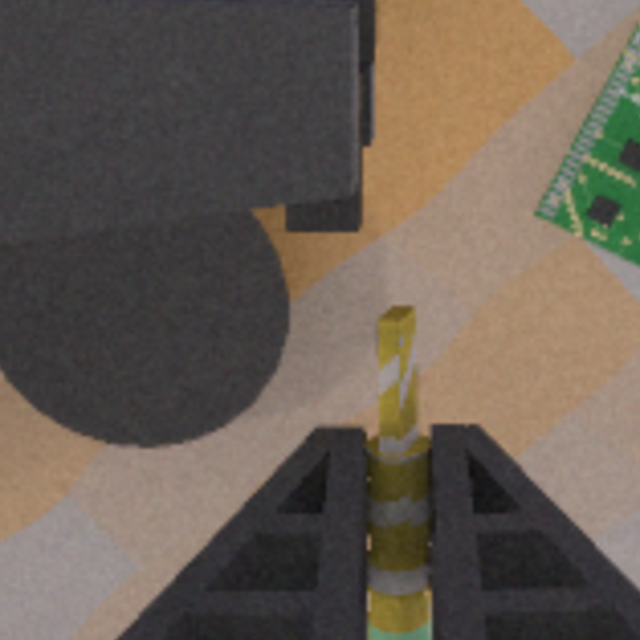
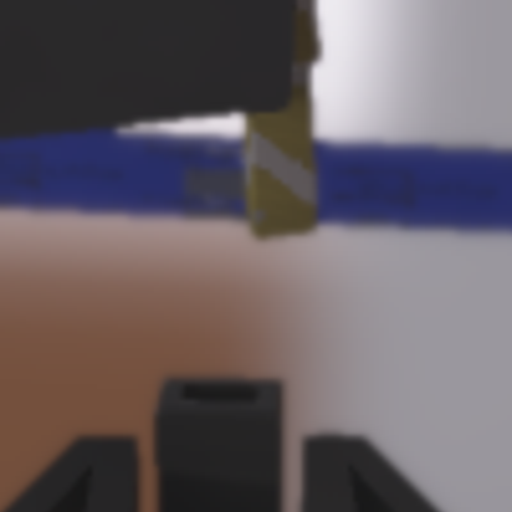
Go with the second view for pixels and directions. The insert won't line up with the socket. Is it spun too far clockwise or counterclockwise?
It's spun 19° too far counterclockwise.

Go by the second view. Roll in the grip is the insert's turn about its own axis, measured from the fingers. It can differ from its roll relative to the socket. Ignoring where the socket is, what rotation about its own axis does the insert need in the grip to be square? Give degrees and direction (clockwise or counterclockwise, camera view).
19° clockwise

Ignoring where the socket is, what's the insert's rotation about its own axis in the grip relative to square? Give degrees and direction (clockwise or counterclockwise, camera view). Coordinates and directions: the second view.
19° counterclockwise

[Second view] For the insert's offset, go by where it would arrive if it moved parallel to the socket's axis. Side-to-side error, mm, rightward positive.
5.0 mm

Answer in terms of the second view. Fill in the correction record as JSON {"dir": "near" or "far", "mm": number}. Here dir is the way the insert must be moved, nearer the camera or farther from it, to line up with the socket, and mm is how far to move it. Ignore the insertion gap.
{"dir": "near", "mm": 6.4}

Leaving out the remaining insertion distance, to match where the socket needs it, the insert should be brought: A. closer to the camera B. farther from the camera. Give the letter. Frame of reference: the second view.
A

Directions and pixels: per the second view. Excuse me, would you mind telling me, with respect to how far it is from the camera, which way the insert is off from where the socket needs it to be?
Too far from the camera
